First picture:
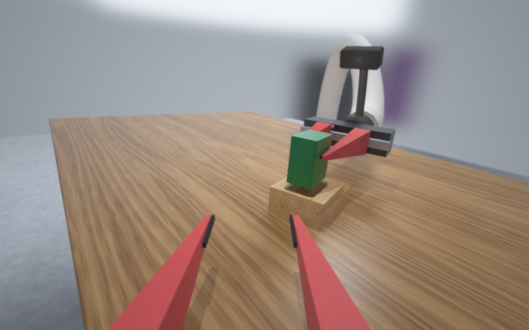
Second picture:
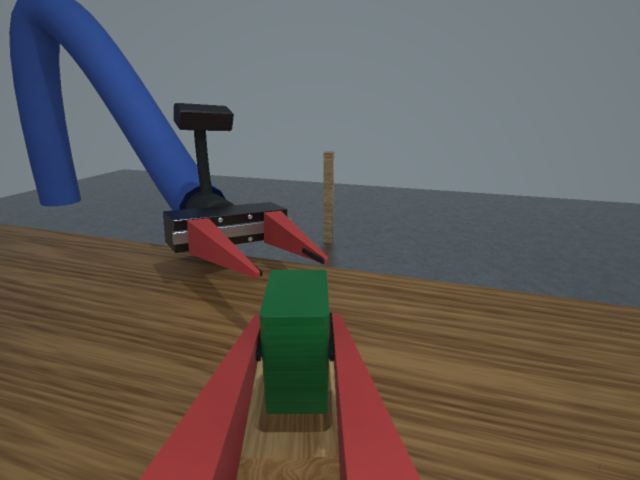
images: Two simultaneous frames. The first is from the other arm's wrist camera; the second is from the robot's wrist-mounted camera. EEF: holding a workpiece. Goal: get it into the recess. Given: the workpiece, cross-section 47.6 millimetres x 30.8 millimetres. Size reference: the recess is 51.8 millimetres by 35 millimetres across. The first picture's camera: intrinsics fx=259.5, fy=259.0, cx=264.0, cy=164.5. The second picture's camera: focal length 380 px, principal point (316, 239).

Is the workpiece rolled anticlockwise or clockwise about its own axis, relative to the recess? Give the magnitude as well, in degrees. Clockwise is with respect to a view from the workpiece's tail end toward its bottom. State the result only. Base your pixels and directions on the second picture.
0°
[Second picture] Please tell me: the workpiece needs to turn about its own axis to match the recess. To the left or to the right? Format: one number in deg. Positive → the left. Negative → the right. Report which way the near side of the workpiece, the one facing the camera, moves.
0
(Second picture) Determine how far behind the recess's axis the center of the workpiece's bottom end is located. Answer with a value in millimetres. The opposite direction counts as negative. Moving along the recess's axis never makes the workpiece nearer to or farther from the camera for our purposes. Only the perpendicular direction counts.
-0.2
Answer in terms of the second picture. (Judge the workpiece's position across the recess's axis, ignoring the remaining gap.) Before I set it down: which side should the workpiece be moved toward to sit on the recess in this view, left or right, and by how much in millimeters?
Left, 1.9 millimeters
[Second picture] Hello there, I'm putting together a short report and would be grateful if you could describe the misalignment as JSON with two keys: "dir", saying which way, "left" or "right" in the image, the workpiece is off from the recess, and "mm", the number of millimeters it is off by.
{"dir": "right", "mm": 1.9}
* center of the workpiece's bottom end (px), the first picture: (306, 179)
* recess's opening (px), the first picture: (307, 185)
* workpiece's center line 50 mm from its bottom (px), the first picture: (312, 138)
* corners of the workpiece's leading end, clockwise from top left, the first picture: (285, 182), (303, 171), (326, 177), (310, 189)
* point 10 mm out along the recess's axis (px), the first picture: (308, 177)
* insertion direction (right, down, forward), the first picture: [-0.07, 0.94, 0.33]
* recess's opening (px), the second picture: (295, 390)
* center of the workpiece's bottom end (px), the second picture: (298, 379)
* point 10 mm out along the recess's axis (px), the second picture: (295, 375)
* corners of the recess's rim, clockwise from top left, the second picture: (269, 359), (326, 359), (328, 429), (256, 429)
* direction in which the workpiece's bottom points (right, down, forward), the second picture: [0.00, 0.94, 0.35]
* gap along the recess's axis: 7.1 mm
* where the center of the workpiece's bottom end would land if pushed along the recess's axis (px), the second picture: (299, 390)
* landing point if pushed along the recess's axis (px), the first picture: (305, 185)
